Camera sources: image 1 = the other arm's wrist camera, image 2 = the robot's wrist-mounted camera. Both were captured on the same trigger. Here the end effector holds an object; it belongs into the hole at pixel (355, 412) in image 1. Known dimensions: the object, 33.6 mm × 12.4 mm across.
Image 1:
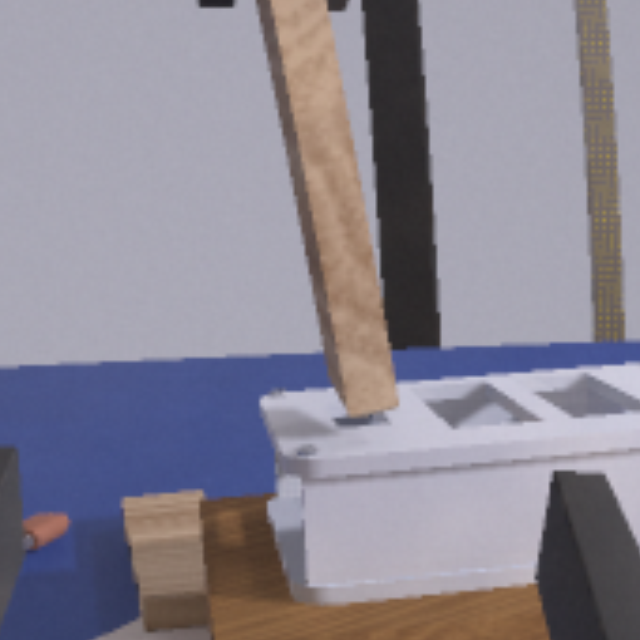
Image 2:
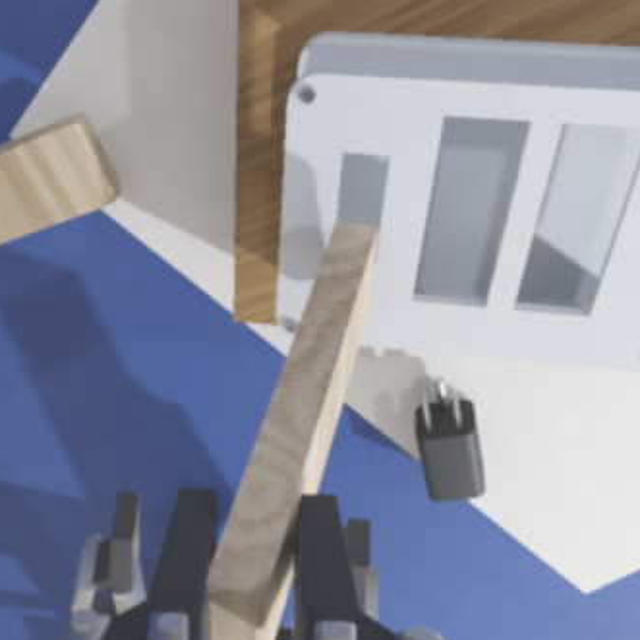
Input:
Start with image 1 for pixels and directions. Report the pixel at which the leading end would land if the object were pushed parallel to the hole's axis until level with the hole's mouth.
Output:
(364, 424)
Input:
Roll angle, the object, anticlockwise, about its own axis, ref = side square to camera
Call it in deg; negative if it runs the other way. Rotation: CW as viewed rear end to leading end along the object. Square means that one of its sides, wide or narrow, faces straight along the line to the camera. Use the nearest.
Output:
7
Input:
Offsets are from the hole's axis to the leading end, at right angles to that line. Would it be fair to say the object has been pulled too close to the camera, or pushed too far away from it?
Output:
pulled
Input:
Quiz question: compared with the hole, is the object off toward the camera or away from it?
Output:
Toward it
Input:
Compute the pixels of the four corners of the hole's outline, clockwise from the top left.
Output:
(322, 403), (370, 398), (392, 423), (338, 428)
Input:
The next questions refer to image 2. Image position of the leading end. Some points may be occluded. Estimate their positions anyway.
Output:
(353, 269)
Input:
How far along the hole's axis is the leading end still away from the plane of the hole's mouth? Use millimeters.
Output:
7 mm
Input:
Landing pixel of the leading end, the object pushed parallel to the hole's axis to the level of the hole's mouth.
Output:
(354, 256)
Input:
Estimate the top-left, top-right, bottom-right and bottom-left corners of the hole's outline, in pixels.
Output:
(342, 152), (390, 155), (375, 263), (331, 260)
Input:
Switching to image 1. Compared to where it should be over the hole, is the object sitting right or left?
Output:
right
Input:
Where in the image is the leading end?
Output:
(363, 395)
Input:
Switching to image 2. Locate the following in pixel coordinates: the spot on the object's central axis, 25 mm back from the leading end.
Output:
(336, 321)
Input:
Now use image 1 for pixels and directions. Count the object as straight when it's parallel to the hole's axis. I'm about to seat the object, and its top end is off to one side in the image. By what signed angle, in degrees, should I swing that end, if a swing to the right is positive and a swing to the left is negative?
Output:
6°
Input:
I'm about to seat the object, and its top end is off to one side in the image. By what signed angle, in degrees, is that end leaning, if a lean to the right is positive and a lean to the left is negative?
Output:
-6°
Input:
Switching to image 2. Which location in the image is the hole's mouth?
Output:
(359, 210)
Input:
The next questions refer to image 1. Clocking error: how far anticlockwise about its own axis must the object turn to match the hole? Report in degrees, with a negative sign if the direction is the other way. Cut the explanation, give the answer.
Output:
0
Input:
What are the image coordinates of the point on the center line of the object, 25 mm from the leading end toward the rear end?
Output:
(346, 300)
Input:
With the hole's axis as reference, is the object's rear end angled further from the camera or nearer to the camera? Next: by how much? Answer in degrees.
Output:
7 degrees nearer
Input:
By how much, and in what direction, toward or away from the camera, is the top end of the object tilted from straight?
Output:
7° toward the camera
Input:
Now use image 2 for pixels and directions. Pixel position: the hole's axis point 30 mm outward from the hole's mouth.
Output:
(354, 262)
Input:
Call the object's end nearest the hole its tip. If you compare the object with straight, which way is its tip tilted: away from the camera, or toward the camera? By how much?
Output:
Toward the camera, 6 degrees
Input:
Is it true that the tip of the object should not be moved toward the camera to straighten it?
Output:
Yes
